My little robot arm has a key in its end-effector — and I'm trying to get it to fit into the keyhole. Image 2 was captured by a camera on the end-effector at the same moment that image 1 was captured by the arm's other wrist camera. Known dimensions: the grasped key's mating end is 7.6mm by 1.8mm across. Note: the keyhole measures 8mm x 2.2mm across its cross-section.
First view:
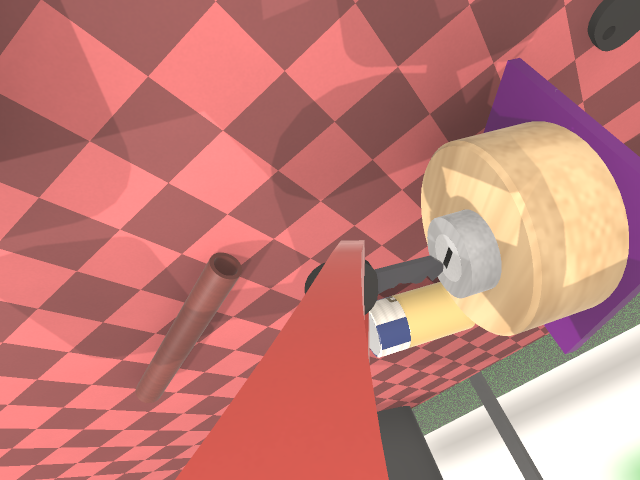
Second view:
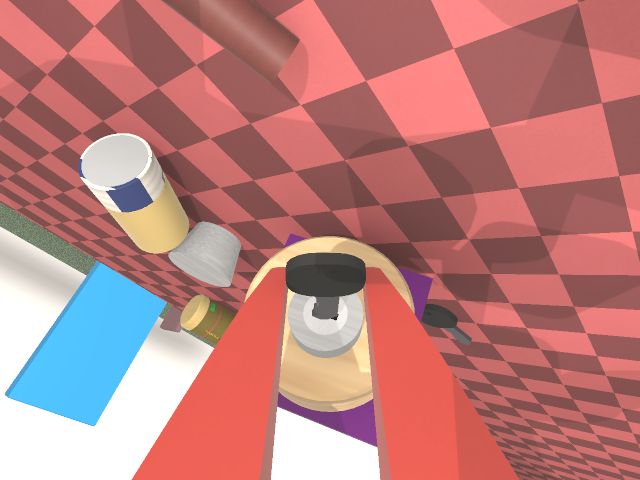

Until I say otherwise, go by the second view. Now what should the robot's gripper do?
Tilt the key's back end 3° to the left, pivoting on its tip. Turn it 21° clockwise, as seen from its back end. Shift the key 0.5 mm to the right and 2.1 mm further from the camera. Then slide it straight in.
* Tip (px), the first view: (441, 266)
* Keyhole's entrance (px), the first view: (447, 257)
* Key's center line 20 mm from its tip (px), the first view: (372, 284)
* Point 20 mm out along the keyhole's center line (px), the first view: (380, 278)
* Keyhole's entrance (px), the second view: (325, 313)
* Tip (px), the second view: (324, 316)
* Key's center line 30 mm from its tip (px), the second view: (325, 273)
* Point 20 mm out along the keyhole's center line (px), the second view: (322, 287)
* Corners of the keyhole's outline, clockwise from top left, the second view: (314, 305), (338, 314), (336, 320), (311, 312)
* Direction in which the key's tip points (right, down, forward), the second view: [-0.02, 0.48, 0.87]
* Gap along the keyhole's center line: 3.2 mm
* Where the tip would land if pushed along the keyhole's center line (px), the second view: (324, 319)
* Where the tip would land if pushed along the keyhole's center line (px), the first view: (452, 262)
